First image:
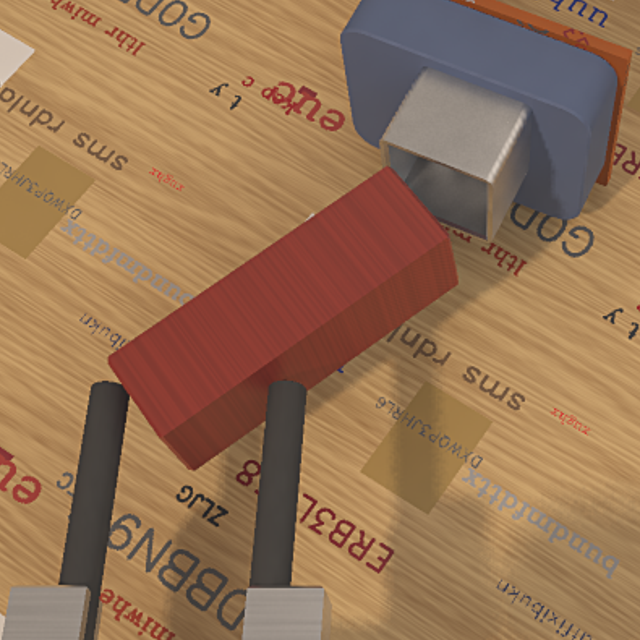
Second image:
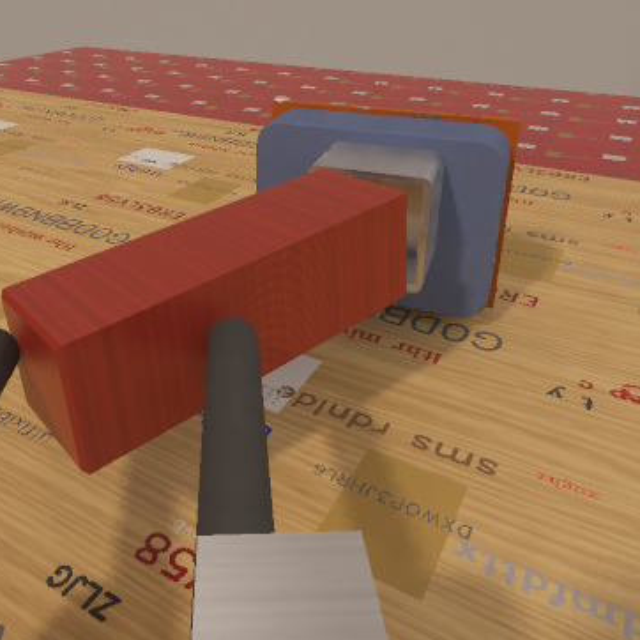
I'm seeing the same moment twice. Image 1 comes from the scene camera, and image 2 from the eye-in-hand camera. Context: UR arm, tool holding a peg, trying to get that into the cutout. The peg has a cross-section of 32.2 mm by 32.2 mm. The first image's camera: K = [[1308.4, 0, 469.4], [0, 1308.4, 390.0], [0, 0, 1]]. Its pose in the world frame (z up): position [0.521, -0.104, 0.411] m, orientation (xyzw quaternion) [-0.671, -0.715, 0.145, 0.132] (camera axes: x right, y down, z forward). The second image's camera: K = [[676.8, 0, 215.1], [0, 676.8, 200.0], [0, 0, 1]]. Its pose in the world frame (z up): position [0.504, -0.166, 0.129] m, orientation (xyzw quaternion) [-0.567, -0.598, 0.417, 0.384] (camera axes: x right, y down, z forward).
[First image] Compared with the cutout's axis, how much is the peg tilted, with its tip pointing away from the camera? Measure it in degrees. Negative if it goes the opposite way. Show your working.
If it were straight, the peg would be seen about 64° from end-on
It's seen about 78° from end-on
Its tail end leans 78 - 64 = 14° away from the camera, so its tip points towards the camera
Final answer: -14
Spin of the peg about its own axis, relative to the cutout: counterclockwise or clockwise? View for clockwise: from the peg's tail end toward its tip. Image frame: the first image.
counterclockwise
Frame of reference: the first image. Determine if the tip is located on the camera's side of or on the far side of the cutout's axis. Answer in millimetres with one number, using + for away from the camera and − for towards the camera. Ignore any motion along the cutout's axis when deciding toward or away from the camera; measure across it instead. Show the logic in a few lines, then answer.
The first image: tip at (426, 224), cutout at (437, 193)
The second image: tip at (365, 228), cutout at (364, 229)
Let g be the gap along the axis, d the offset away from the first image's camera, and s the offset to the right in the first image
s ≈ 1.6 mm
In the first image it looks 10.2 mm out along the axis: 0.89 g + 0.46 d = 10.2
In the second image it looks -0.4 mm out along the axis: 0.43 g + 0.89 d - 0.15 s = -0.4
Solving: g = 15.4 mm, d = -7.6 mm
Final answer: -7.6
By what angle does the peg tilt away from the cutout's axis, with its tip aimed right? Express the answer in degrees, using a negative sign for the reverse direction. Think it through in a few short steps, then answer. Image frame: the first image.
Tip at (426, 224)
50 mm back along its center line: (297, 314)
If it were straight, that would be at (355, 355)
The difference has a component of 72.0 px left
At about 3.27 px/mm, that's 72.0 / 3.27 = 22.0 mm
Its tail end leans asin(22.0 / 50) = 26° that way, so its tip points right
Final answer: 26
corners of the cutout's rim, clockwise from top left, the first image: (386, 145), (485, 184), (485, 238), (393, 201)
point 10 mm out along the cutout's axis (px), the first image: (424, 217)
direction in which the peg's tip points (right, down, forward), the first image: [0.80, -0.58, 0.15]
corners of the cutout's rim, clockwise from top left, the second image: (315, 172), (423, 186), (413, 285), (311, 267)
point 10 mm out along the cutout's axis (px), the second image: (356, 240)
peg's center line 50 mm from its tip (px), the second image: (236, 288)
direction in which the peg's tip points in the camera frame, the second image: [0.80, -0.29, 0.53]
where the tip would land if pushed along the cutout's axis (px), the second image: (376, 211)
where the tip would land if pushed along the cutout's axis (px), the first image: (446, 186)
